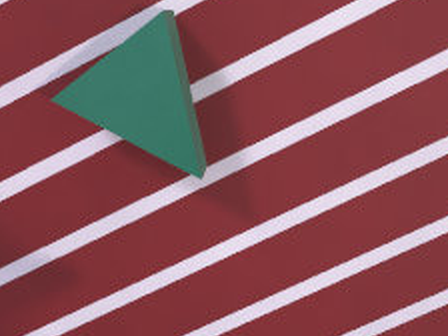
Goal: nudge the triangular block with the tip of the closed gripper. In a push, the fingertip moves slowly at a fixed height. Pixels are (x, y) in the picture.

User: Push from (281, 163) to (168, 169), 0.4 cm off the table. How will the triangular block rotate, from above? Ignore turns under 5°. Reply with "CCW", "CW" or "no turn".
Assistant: CW
